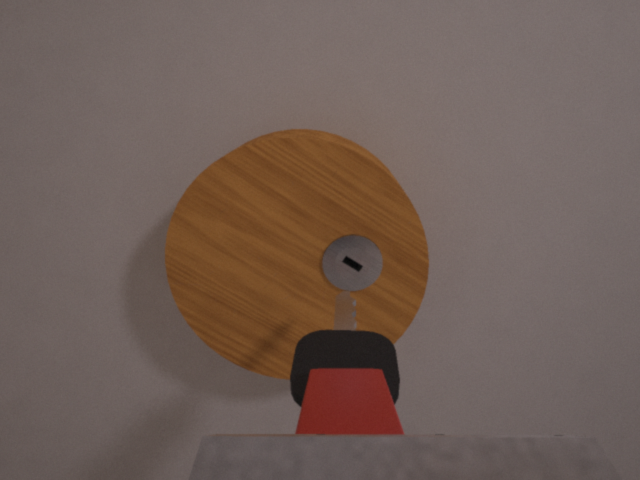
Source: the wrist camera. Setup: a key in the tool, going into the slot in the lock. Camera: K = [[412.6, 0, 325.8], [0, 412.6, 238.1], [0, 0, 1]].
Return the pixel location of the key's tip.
(346, 293)
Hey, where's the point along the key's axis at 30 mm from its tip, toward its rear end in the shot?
(345, 357)
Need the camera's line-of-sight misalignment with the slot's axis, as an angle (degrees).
24°
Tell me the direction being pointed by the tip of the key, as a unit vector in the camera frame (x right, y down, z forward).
[0.06, -0.42, 0.90]
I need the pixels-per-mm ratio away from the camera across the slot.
2.5
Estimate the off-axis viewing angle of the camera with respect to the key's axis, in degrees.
33°
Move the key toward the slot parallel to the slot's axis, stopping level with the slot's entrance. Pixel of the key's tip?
(345, 270)
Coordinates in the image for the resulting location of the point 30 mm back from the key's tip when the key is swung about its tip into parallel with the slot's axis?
(349, 349)
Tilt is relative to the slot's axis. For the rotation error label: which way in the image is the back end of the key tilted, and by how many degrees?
Left, 3°
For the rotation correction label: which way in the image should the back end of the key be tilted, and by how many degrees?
Right, 3°
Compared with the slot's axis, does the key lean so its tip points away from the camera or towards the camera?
Towards
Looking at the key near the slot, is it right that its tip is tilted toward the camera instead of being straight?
Yes
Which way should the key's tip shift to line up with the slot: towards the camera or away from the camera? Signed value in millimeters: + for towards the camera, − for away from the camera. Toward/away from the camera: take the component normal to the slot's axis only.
2.4
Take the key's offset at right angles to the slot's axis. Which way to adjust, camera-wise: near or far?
Near.
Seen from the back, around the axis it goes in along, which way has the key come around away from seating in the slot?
Counterclockwise
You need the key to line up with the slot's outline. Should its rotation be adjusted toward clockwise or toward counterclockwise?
It should be adjusted toward clockwise.
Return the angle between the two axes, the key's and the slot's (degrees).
6°
